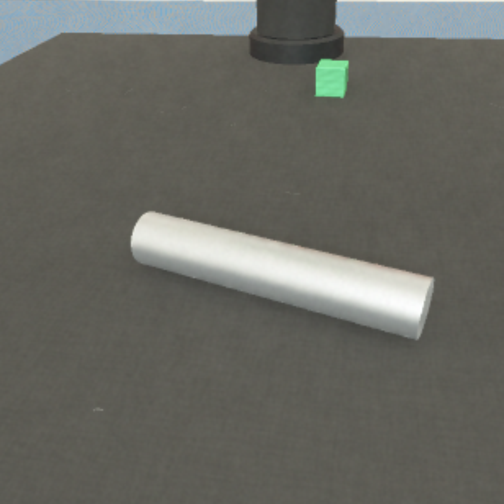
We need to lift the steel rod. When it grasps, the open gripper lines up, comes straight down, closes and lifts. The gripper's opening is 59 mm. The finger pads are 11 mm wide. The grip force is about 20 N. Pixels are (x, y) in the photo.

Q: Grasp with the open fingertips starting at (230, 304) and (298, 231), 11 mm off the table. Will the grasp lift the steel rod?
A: Yes.
